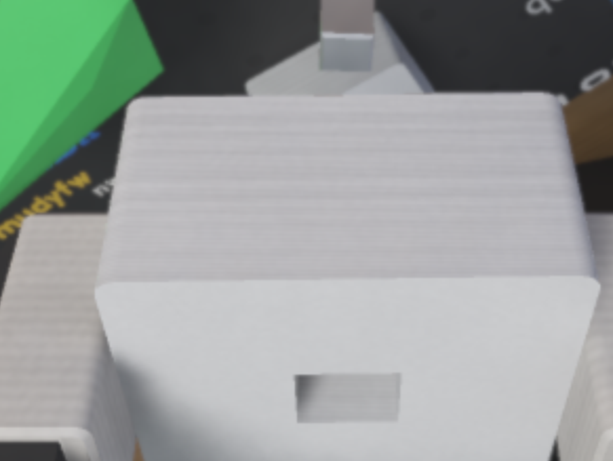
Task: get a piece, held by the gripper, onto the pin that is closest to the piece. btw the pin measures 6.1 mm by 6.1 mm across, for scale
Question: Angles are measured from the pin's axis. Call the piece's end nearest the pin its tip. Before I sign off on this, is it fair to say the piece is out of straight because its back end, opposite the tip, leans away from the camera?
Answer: Yes
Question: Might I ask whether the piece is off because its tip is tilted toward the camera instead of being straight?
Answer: Yes
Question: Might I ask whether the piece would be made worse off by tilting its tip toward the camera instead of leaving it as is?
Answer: Yes
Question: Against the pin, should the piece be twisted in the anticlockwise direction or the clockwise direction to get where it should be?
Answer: clockwise
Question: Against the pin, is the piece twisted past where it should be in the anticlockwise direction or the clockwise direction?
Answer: anticlockwise
